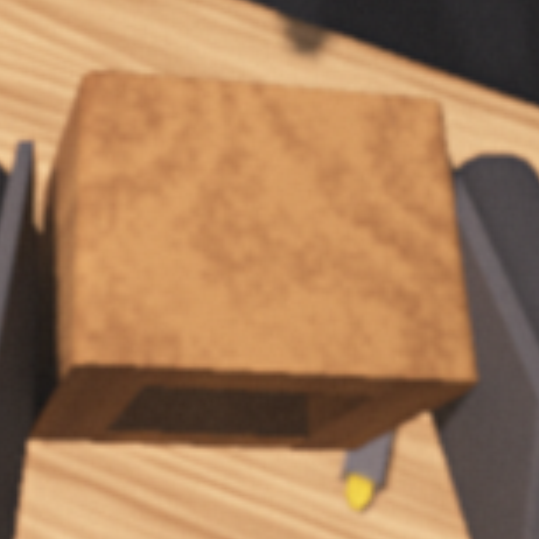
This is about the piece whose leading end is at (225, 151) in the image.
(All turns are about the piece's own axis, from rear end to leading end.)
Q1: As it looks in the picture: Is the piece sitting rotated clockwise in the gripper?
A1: Yes
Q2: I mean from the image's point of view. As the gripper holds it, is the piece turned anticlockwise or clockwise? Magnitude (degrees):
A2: Clockwise, 11 degrees
